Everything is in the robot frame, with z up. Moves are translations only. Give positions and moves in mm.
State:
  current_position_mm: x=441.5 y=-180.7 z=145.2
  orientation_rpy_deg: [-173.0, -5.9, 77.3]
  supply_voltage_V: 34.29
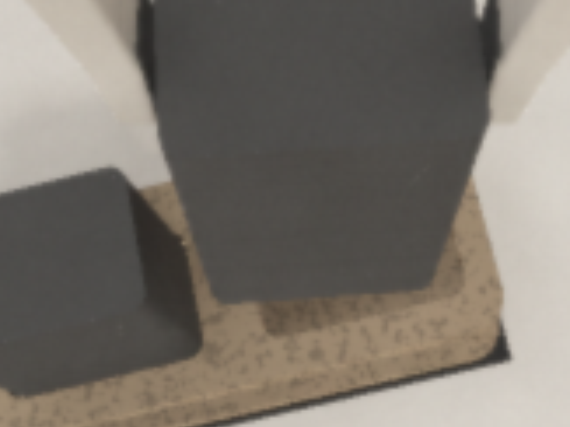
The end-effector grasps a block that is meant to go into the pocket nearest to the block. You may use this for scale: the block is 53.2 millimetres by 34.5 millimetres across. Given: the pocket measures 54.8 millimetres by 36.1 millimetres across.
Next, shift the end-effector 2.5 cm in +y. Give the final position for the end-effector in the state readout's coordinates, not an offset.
x=441.5 y=-155.7 z=145.2
